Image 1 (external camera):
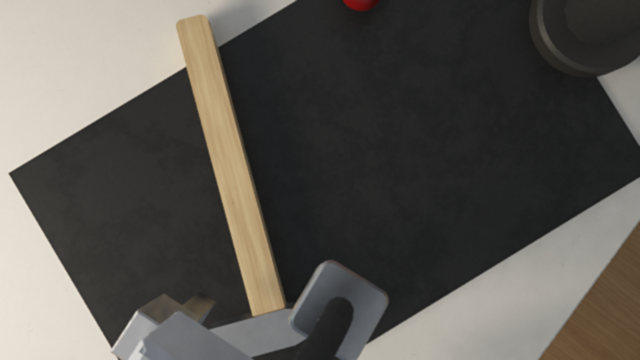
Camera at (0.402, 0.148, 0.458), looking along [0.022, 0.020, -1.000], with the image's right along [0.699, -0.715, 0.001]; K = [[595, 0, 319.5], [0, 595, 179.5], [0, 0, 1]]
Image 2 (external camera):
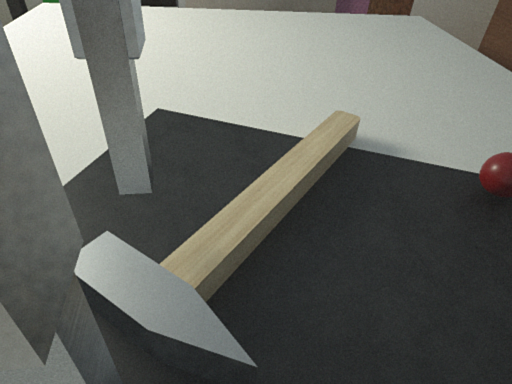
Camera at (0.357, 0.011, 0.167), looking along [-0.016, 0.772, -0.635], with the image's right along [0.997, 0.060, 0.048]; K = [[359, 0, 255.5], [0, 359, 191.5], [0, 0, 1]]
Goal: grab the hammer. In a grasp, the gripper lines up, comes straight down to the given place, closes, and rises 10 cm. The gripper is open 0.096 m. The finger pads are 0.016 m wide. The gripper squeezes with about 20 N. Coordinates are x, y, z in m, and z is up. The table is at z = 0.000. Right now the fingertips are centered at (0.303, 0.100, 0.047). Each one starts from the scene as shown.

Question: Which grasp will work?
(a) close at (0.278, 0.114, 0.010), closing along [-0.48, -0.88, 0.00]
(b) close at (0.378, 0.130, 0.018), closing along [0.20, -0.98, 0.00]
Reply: (a)

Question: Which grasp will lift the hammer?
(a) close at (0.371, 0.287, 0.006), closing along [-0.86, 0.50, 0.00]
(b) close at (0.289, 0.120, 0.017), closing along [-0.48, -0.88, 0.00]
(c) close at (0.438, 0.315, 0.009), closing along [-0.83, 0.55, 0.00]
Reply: (b)
